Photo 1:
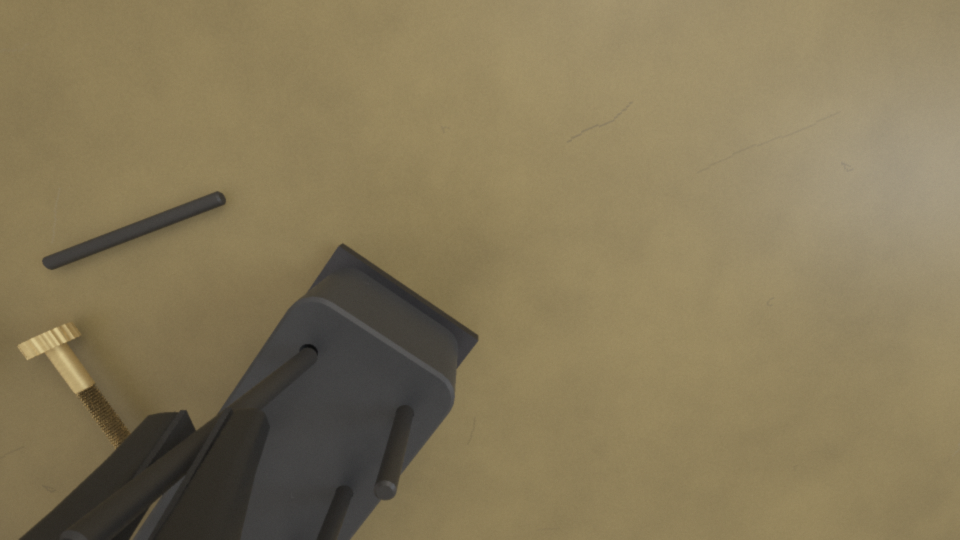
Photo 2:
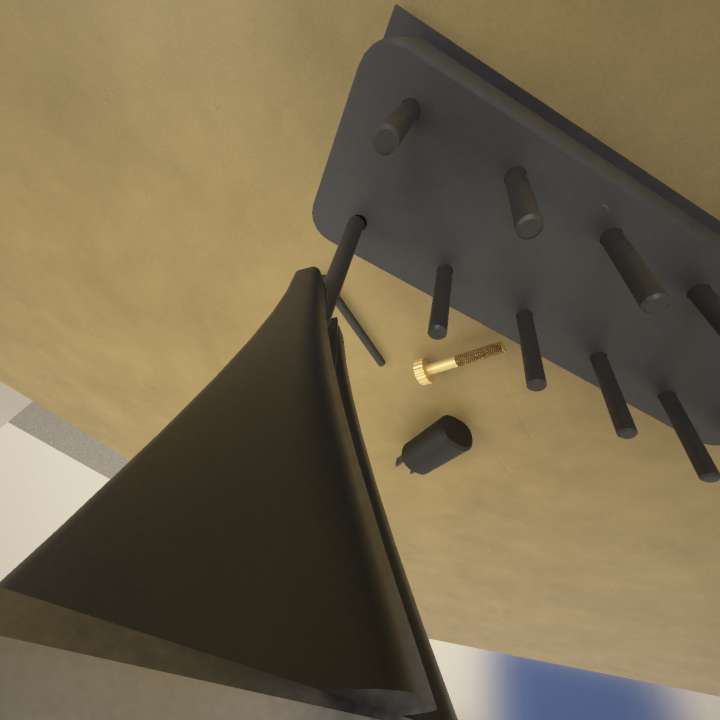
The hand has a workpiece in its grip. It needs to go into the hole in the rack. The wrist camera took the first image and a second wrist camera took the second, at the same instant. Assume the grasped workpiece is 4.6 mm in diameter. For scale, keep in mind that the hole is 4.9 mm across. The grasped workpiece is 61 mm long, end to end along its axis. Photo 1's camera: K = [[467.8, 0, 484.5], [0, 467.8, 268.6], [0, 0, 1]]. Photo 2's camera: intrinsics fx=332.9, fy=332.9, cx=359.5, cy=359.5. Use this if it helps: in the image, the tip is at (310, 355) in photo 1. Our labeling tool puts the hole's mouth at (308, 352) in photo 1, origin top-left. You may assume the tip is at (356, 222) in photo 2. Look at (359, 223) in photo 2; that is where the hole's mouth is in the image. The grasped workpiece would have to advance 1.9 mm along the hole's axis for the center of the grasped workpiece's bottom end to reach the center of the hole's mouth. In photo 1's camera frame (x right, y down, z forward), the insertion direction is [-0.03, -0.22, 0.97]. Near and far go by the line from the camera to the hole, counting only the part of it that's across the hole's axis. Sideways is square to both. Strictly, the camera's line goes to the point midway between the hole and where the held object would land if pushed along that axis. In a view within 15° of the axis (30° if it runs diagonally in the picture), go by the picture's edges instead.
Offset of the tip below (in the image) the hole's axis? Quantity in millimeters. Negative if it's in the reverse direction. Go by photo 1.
0
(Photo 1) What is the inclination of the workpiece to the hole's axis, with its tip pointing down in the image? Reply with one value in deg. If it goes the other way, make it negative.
0
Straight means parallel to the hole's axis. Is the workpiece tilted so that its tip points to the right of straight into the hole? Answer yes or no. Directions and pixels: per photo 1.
yes
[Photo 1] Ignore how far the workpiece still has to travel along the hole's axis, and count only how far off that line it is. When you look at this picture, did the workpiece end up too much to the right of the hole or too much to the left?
right
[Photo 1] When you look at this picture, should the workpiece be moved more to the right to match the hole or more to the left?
left
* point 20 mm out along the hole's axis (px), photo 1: (276, 390)
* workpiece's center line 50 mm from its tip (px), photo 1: (142, 491)
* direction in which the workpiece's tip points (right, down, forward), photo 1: [0.13, -0.22, 0.97]
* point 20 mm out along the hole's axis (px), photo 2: (339, 254)
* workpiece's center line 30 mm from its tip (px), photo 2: (329, 292)
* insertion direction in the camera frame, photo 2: [0.24, -0.68, 0.69]
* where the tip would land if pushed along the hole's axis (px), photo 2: (358, 219)
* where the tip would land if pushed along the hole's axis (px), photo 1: (312, 352)
